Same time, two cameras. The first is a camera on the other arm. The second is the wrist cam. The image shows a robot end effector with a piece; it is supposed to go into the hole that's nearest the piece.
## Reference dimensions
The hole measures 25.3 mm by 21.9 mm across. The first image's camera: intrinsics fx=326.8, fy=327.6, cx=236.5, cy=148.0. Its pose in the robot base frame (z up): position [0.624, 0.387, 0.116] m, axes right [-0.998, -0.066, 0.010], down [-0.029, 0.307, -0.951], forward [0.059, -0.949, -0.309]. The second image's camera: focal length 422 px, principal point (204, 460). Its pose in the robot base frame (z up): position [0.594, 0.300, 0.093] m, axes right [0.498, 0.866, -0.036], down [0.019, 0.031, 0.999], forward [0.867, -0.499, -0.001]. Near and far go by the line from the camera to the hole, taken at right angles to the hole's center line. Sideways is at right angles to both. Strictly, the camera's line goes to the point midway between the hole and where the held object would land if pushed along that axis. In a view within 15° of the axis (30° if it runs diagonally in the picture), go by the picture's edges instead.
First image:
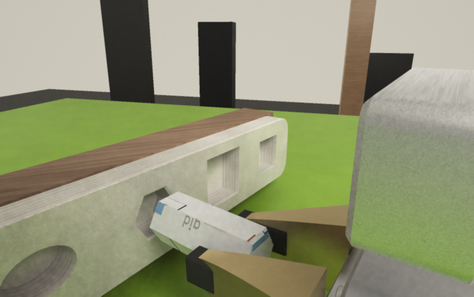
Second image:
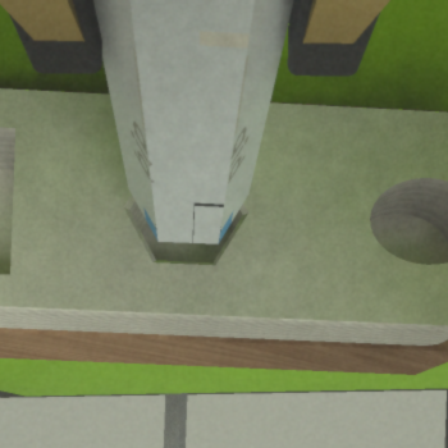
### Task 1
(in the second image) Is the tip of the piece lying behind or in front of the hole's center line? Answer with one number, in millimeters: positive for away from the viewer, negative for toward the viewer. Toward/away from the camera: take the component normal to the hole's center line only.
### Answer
-2.1
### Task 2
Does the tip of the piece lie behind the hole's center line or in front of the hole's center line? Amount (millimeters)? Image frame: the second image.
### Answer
2.1 mm in front
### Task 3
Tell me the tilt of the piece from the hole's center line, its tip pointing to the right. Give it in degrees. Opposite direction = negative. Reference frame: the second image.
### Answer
-2
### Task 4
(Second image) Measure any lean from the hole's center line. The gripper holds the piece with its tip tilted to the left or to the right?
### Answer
The tip is tilted to the left.
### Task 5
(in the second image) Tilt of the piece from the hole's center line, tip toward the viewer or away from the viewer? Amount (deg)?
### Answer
1 deg toward
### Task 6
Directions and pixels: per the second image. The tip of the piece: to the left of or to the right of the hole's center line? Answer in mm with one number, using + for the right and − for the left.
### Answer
0.7
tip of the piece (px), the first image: (168, 215)
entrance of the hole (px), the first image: (157, 213)
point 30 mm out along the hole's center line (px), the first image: (205, 233)
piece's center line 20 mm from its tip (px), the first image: (199, 230)
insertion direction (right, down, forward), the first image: [-0.82, -0.18, 0.54]
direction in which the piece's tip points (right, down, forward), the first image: [-0.80, -0.21, 0.55]
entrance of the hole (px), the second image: (186, 209)
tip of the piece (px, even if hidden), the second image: (189, 195)
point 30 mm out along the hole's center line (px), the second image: (181, 89)
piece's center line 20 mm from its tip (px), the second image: (190, 110)
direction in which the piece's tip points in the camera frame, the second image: [-0.05, 0.02, 1.00]
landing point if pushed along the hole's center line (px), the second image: (189, 219)
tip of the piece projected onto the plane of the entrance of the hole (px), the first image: (155, 210)
